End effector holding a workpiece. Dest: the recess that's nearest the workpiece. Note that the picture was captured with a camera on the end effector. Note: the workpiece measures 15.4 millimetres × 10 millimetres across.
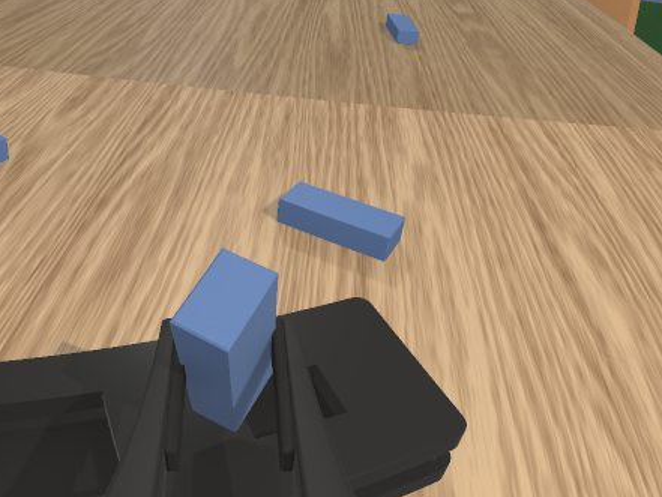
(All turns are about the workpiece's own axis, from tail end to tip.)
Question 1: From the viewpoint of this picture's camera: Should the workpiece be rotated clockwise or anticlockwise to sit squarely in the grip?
anticlockwise

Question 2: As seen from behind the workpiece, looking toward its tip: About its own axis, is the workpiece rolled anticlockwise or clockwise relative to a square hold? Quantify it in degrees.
clockwise, 30.2°

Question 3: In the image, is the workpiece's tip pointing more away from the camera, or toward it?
away
